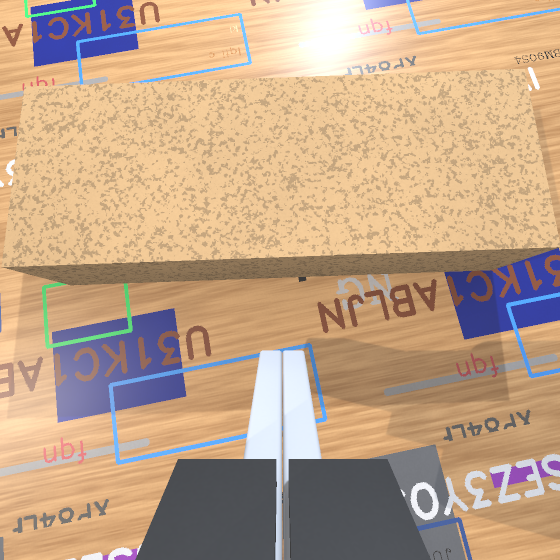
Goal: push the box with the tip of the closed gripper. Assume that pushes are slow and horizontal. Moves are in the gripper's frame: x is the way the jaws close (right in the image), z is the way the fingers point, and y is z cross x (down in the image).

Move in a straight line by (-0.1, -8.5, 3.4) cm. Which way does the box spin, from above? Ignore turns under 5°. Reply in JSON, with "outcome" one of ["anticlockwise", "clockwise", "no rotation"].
{"outcome": "no rotation"}
